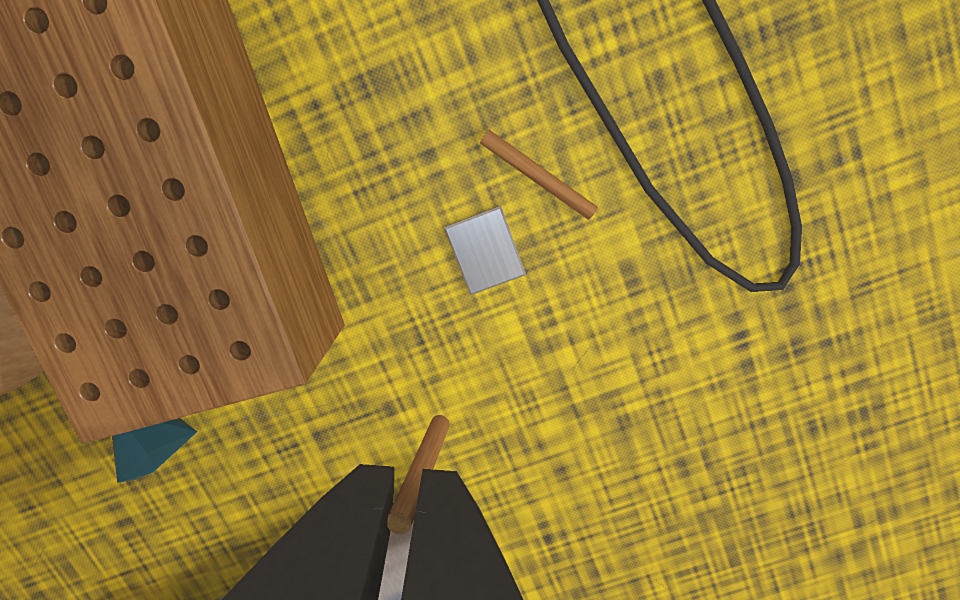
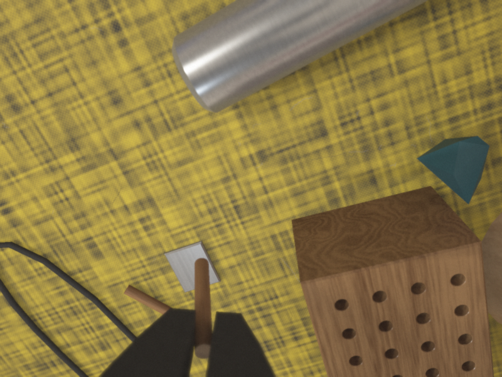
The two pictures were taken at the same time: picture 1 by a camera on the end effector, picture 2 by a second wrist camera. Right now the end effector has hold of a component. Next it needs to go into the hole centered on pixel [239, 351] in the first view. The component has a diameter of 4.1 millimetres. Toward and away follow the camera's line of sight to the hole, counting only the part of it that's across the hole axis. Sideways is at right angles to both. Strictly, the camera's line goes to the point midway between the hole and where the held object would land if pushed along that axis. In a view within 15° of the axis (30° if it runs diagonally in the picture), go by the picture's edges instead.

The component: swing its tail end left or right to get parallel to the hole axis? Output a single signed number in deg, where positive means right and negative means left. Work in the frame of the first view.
7
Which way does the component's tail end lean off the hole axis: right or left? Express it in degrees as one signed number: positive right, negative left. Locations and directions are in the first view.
-7
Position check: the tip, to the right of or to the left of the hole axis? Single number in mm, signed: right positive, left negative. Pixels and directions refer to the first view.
43.9
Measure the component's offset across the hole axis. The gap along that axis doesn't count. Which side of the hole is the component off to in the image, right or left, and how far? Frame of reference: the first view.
Right, 43.9 mm
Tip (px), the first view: (440, 423)
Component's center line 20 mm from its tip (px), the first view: (418, 475)
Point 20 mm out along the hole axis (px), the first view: (196, 391)
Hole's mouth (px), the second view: (341, 305)
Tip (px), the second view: (201, 263)
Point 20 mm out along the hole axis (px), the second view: (355, 354)
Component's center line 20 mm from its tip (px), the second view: (202, 309)
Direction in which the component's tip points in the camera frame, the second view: [-0.12, -0.40, 0.91]
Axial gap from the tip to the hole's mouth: 1.9 mm
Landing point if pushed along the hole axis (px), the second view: (202, 260)
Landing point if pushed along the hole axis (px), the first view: (440, 419)
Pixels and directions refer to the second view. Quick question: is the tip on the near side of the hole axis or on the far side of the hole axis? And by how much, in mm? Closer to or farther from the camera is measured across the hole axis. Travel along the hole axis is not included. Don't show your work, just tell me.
Near side, 17.9 mm
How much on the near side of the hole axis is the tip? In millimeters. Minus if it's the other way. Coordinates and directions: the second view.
17.9
